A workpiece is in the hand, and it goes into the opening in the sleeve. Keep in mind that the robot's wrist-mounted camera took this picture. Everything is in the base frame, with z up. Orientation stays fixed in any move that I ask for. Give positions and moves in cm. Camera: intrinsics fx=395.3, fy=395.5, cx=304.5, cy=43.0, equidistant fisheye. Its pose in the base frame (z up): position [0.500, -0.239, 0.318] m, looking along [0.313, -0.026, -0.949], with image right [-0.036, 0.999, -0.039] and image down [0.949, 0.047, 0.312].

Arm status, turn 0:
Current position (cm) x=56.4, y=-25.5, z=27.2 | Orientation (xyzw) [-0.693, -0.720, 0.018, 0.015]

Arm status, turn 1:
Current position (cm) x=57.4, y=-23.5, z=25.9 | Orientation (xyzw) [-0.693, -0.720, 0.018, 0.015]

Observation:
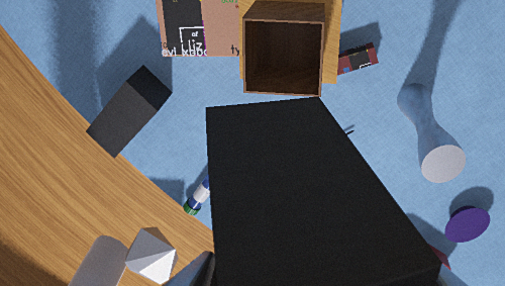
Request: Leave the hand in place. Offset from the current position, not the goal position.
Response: x=0.0, y=0.0, z=0.0

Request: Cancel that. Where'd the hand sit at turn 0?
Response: x=56.4, y=-25.5, z=27.2

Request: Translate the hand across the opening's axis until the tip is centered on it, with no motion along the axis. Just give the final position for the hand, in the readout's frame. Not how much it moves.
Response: x=57.0, y=-23.7, z=25.9
